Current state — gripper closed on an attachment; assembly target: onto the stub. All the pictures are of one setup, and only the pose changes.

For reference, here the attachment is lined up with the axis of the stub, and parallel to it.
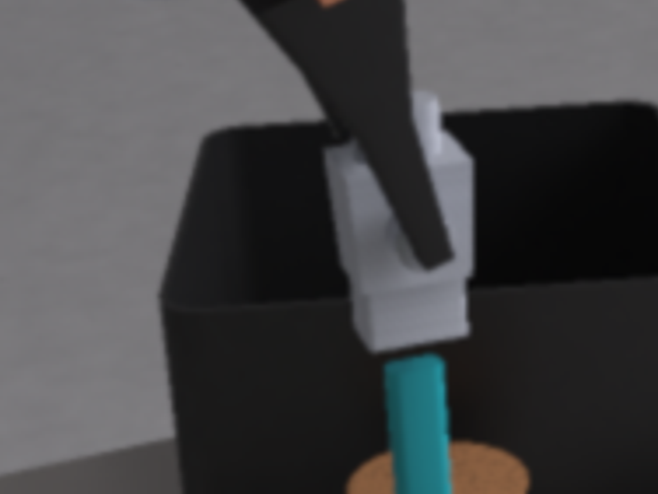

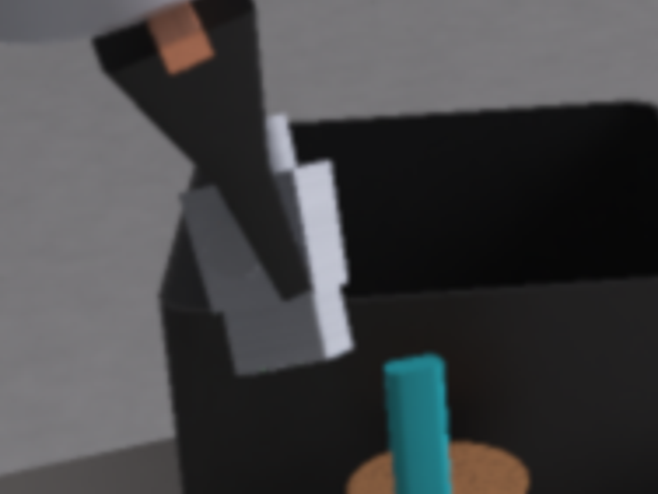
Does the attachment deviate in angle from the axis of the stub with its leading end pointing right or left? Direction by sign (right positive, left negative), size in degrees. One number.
7
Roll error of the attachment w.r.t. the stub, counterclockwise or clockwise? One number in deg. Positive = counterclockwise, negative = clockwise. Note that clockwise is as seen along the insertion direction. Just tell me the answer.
-32
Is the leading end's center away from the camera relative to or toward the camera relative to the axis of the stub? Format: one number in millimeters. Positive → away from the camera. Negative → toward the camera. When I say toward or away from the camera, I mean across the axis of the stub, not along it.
-4
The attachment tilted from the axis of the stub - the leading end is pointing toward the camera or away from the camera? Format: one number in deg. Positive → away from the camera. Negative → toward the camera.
-19
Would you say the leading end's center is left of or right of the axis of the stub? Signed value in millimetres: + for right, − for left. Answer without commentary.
-27
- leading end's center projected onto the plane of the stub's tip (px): (297, 383)
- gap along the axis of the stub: 5 mm

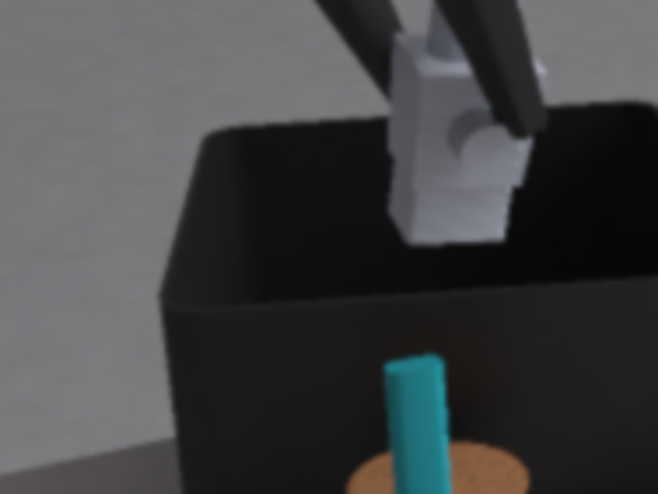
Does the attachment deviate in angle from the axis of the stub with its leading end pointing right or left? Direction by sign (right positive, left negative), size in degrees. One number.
-11
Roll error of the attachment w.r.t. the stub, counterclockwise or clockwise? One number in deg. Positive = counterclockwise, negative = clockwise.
2
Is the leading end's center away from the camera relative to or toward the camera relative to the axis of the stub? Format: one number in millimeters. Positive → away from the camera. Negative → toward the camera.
3
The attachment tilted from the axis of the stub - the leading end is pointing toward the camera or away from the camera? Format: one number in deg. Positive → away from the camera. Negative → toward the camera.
8
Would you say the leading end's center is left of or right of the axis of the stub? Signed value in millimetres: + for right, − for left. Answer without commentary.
10
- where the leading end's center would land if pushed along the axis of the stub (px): (454, 355)
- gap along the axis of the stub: 33 mm

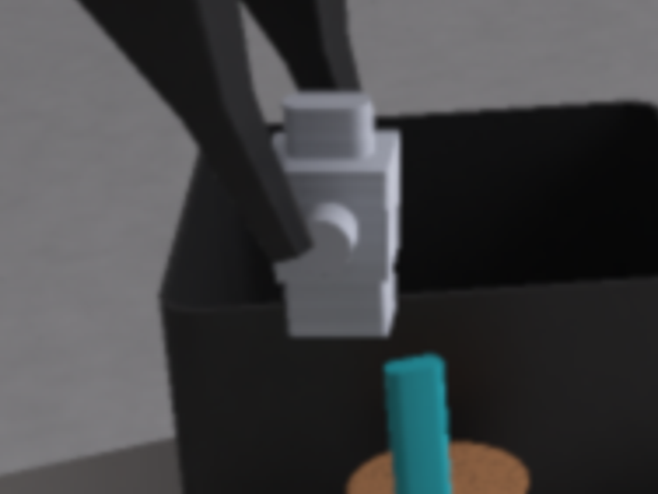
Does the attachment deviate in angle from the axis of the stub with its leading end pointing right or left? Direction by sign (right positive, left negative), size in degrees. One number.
-1
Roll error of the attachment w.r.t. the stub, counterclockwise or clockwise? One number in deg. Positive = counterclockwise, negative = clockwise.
-22
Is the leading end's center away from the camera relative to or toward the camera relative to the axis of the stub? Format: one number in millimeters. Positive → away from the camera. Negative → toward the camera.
9
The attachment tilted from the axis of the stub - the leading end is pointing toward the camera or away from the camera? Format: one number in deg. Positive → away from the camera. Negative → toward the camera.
4
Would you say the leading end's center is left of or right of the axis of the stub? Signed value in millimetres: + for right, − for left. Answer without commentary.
-16
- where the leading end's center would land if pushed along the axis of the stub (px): (345, 353)
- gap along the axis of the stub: 9 mm

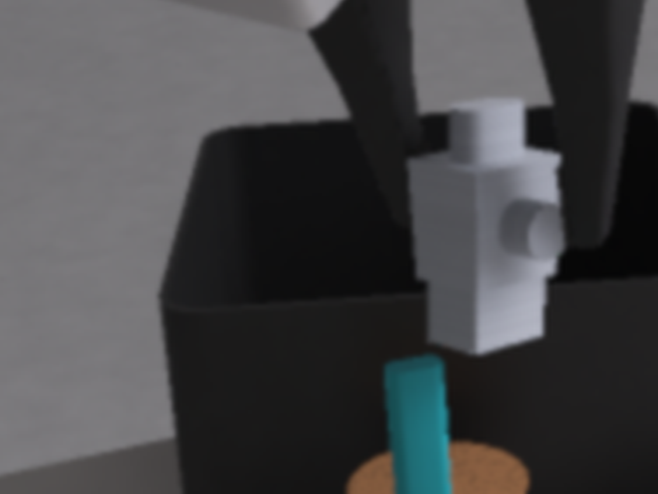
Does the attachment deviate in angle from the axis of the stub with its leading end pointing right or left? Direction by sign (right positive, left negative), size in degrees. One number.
-4
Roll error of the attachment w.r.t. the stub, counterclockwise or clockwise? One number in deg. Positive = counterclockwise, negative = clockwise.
28
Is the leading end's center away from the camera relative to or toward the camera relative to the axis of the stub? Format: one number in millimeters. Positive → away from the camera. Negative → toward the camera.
4
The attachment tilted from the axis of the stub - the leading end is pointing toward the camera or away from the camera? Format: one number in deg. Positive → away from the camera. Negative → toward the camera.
-8
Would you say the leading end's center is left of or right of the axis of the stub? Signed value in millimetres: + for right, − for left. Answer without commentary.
17
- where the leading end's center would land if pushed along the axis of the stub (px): (487, 351)
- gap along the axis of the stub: 4 mm

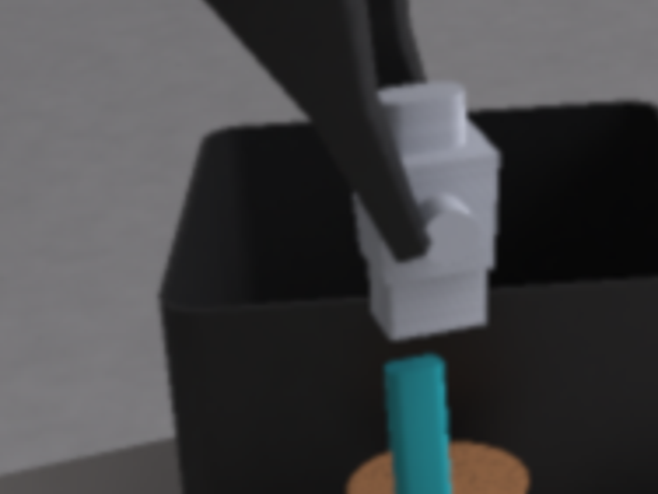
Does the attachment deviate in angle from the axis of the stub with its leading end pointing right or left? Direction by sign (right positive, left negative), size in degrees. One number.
-2
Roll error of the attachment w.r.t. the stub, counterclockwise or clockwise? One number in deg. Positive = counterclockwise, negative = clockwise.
2
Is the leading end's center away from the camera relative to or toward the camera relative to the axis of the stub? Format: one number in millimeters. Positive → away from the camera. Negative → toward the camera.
1
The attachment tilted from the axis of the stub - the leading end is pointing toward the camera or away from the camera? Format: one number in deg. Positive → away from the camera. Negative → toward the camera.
4
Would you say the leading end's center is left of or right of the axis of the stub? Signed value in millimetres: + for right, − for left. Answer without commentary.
4
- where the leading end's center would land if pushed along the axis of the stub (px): (431, 360)
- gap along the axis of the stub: 11 mm

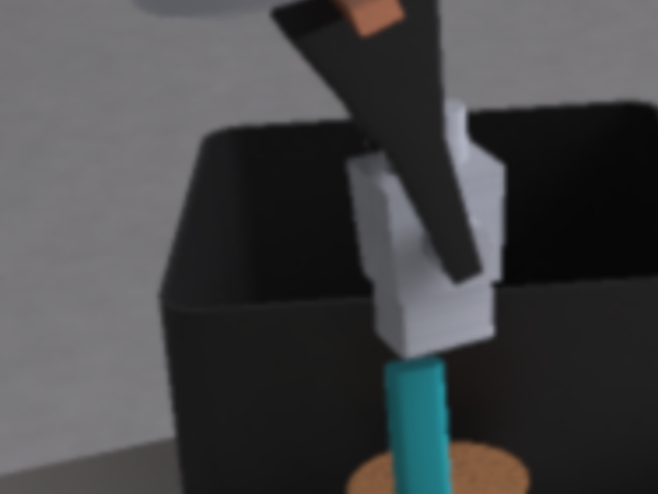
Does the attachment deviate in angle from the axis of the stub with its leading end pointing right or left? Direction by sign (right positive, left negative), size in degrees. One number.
-1
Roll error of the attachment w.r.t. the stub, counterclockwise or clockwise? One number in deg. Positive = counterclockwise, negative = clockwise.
9
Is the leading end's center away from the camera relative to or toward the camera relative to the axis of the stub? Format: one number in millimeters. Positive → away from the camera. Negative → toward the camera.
3
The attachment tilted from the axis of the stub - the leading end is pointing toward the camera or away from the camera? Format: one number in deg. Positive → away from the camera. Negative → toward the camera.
3
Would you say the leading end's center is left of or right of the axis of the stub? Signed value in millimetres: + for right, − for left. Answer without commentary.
6
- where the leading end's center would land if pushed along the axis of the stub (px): (436, 357)
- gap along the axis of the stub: 6 mm

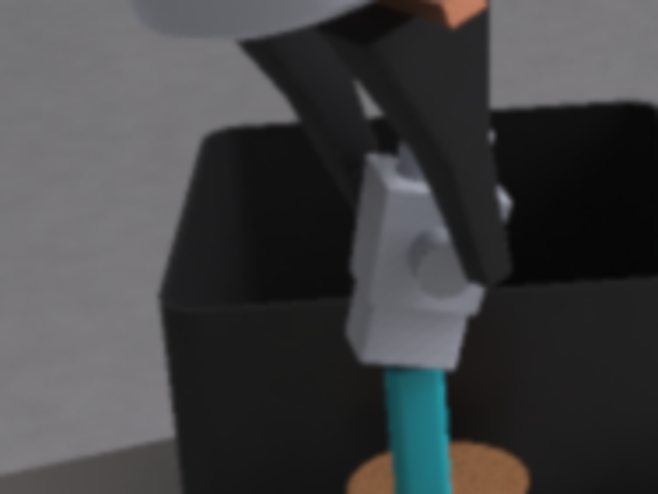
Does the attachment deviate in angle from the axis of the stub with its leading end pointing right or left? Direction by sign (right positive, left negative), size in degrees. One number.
-16
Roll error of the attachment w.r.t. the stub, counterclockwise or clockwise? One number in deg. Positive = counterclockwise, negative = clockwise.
-2
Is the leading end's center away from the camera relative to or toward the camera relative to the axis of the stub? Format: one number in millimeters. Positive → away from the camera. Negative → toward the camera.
-1
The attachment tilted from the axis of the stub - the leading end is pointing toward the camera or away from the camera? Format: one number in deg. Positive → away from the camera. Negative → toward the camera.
-1
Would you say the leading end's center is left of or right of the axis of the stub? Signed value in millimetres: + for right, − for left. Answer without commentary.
-3
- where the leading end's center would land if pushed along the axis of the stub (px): (400, 366)
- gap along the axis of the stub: 4 mm
